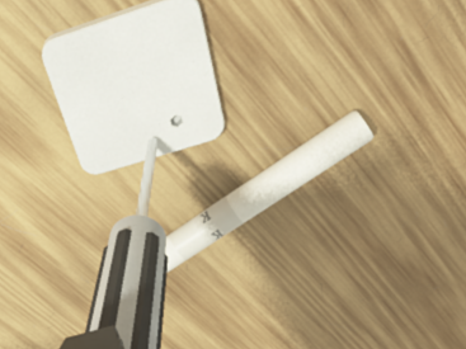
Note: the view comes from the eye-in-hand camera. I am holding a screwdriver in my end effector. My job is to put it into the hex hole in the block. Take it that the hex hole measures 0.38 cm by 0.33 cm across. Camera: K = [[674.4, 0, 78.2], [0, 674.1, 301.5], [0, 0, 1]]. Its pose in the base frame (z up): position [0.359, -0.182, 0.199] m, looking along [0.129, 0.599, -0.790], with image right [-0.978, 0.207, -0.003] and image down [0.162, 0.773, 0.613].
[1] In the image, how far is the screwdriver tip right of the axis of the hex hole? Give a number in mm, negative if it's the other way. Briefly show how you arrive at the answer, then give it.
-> Tip at [153, 141], hex hole at [176, 121]
Gap along the axis ≈ 2.1 mm
Pushed straight in, it lands at [152, 138]
Its miss has a component of 27.6 px left
Scale that way ≈ 3.33 px/mm
Offset = 27.6 / 3.33 = 8.3 mm
=> -8.3

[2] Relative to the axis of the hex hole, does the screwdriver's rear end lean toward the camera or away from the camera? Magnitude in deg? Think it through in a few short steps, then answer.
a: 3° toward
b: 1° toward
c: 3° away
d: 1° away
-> Tip at [153, 141]
50 mm back along its center line: [140, 224]
If it were straight, that would be at [170, 227]
The difference has a component of 9.3 px toward the camera
At about 3.45 px/mm, that's 9.3 / 3.45 = 2.7 mm
Its rear end leans asin(2.7 / 50) = 3° that way, so its tip points away from the camera
=> a

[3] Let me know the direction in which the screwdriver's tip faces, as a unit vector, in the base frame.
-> [-0.14, 0.04, -0.99]

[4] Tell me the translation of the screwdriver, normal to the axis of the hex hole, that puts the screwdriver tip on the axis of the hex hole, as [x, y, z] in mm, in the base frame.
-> [-8.0, -3.9, 0.0]

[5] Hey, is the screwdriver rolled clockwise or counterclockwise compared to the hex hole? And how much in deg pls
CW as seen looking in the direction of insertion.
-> Can't tell exactly from this view: probably between 6° clockwise and 27° counterclockwise. A closer look or another angle would help.

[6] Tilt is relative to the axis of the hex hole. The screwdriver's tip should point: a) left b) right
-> a

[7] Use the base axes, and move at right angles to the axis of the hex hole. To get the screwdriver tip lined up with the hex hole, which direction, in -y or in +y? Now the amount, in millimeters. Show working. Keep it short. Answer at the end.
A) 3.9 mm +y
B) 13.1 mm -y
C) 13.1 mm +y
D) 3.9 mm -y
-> Move right ≈ 8.3 mm, along [-1.00, -0.08, 0.00]
Move away from the camera ≈ -3.2 mm, along [-0.08, 1.00, 0.00]
y: 8.3 × -0.08 + -3.2 × 1.0 = -3.9 mm
=> D

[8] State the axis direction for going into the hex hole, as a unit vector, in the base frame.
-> [0.00, 0.00, -1.00]

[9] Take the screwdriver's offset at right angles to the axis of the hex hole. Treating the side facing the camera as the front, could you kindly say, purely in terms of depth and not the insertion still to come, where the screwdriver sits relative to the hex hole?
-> Behind it

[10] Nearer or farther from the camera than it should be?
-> farther
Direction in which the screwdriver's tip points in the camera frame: [0.15, -0.60, 0.79]
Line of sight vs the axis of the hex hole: 24°
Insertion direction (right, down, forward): [0.00, -0.61, 0.79]
